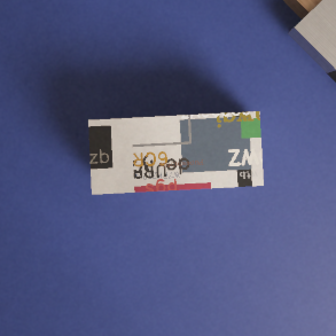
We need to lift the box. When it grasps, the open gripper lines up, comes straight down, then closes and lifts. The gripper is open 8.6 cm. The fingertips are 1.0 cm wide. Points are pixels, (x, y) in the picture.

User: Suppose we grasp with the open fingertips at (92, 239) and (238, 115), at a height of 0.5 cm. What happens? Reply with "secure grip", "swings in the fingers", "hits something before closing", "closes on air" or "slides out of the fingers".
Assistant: hits something before closing
